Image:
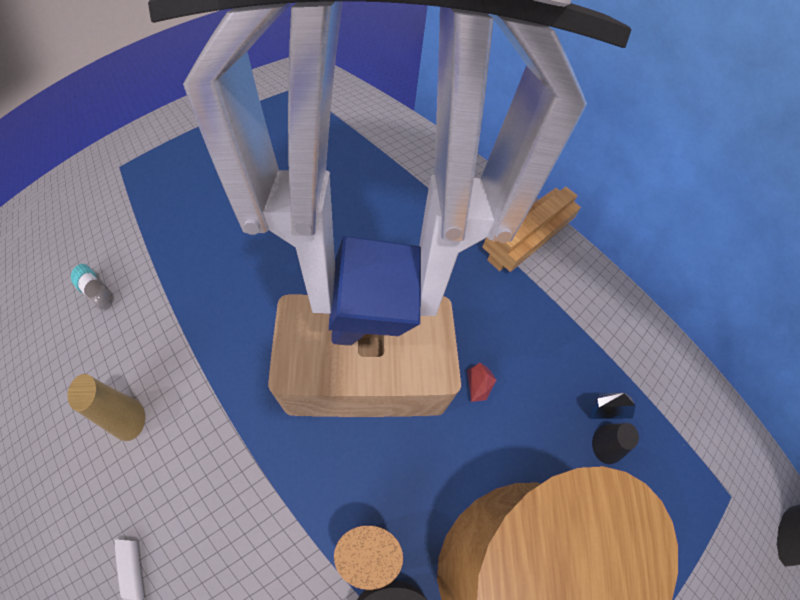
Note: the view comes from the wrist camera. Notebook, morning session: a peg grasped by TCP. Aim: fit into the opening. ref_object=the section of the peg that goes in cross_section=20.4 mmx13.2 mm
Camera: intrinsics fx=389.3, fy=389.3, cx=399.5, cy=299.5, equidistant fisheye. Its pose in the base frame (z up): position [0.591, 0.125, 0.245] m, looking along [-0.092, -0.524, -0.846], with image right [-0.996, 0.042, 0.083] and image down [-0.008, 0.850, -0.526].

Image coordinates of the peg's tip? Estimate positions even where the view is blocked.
[343, 327]
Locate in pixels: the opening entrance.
[371, 339]
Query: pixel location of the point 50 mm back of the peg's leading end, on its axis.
[358, 307]
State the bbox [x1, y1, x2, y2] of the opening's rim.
[357, 322, 384, 357]
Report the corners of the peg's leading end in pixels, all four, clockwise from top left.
[333, 308], [356, 311], [354, 346], [330, 344]
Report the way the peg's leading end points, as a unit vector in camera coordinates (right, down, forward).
[-0.27, 0.24, 0.93]
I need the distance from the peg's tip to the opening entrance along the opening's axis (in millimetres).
4.1 mm
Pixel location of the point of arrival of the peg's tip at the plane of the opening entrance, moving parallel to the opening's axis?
[344, 330]
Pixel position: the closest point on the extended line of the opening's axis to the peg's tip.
[371, 336]
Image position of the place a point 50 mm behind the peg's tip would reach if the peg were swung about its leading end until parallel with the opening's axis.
[339, 276]
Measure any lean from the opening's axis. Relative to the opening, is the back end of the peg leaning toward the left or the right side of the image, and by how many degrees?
Toward the right side, 10 degrees
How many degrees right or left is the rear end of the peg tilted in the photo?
10° right.
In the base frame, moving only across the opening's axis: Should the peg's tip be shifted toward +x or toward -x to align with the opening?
-x
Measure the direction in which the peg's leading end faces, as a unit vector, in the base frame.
[0.19, -0.29, -0.94]
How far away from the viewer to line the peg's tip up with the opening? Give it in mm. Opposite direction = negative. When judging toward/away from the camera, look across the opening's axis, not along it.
-6.1
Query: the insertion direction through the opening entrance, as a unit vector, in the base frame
[0.00, 0.00, -1.00]
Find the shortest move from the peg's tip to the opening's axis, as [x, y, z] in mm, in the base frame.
[-15.6, 5.5, 0.0]
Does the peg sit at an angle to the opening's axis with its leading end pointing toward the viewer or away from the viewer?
away
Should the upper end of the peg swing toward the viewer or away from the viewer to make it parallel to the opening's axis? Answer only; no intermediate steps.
away
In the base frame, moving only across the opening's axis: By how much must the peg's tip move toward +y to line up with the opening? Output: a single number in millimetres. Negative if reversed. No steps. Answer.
5.5
